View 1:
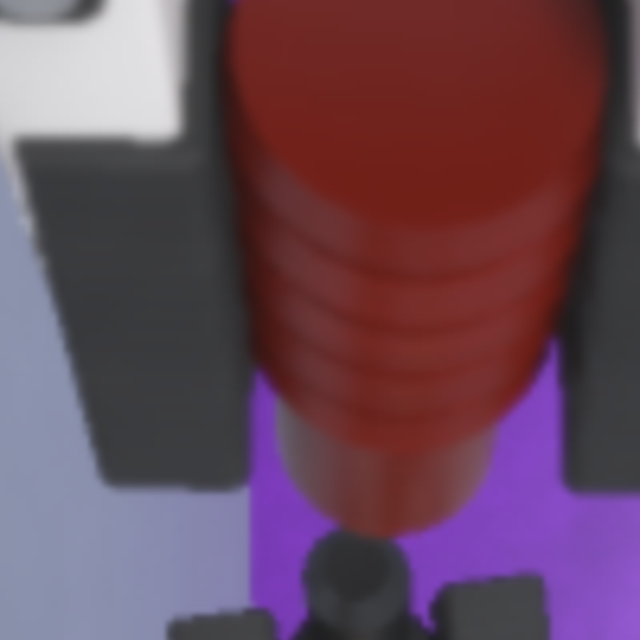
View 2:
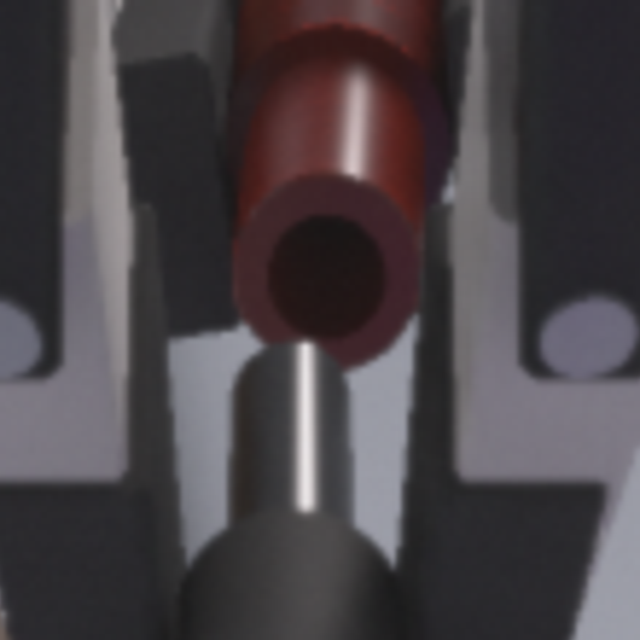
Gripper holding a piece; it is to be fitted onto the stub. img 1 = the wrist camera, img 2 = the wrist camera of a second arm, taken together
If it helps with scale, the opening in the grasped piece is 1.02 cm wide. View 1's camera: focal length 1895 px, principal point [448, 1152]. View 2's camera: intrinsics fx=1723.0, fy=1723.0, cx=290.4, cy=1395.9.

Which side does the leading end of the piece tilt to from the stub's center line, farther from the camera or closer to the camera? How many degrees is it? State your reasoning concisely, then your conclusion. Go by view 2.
Leading end at [326, 279]
30 mm back along its center line: [339, 102]
If it were straight, that would be at [323, 104]
The difference has a component of 1.3 px closer to the camera
At about 12.27 px/mm, that's 1.3 / 12.27 = 0.1 mm
Its tail end leans asin(0.1 / 30) = 0° that way
Answer: 0°

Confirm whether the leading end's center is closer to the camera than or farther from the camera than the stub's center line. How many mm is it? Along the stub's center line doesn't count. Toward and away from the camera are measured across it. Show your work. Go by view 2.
View 2: leading end at [326, 279], stub at [290, 389]
View 1: leading end at [386, 431], stub at [356, 569]
Let g be the gap along the axis, d the offset away from view 2's camera, and s the offset to the right in view 2
s ≈ 3.0 mm
In view 2 it looks 8.1 mm out along the axis: 0.5 g - 0.87 d + 0.02 s = 8.1
In view 1 it looks 9.6 mm out along the axis: 0.36 g + 0.93 d + 0.05 s = 9.6
Solving: g = 20.2 mm, d = 2.4 mm
Answer: 2.4 mm farther

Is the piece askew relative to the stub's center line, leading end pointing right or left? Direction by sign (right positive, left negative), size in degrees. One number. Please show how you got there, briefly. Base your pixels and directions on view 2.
Leading end at [326, 279]
30 mm back along its center line: [339, 102]
If it were straight, that would be at [323, 104]
The difference has a component of 15.7 px right
At about 10.7 px/mm, that's 15.7 / 10.7 = 1.5 mm
Its tail end leans asin(1.5 / 30) = 3° that way, so its leading end points left
Answer: -3
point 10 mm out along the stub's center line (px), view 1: [353, 522]
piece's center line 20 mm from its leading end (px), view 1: [398, 291]
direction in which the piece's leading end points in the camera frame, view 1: [-0.07, 0.07, 0.99]
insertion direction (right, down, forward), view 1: [-0.02, 0.07, 1.00]
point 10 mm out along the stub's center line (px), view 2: [290, 318]
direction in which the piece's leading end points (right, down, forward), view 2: [-0.05, 0.87, -0.49]
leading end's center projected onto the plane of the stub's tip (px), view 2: [329, 418]
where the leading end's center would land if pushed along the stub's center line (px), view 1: [388, 538]
